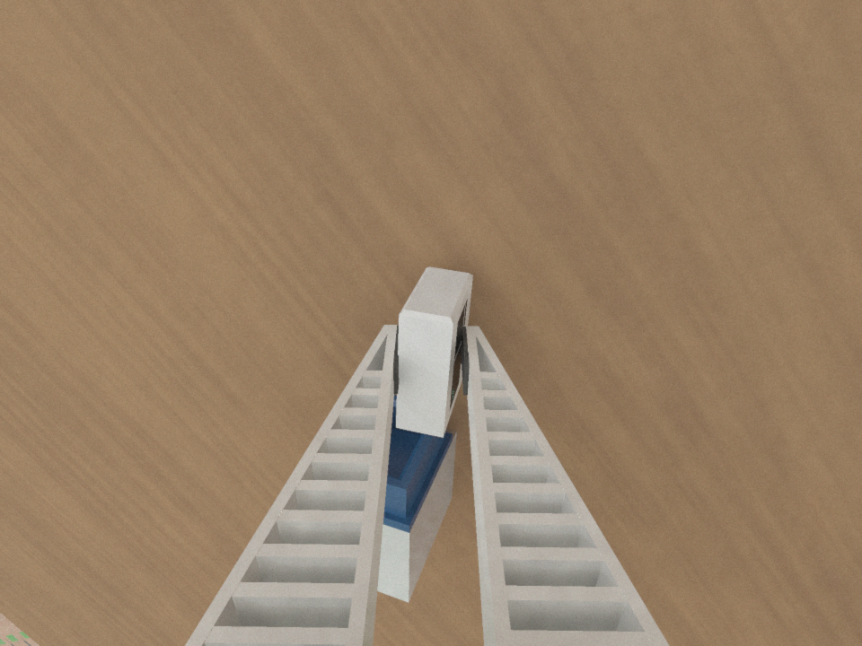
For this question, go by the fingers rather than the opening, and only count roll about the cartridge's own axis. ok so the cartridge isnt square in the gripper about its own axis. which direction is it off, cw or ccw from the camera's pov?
cw
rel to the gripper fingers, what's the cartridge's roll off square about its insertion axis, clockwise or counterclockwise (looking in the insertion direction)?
clockwise
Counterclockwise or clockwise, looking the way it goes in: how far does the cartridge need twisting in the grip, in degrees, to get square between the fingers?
counterclockwise, 13 degrees
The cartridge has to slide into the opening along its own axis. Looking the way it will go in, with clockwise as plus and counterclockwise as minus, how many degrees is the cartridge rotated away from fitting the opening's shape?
-6°
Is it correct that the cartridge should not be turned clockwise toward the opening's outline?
No
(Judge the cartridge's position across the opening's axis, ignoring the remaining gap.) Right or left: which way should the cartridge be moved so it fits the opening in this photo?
left
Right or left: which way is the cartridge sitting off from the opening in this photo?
right
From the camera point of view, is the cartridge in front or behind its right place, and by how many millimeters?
Behind, 1.5 mm
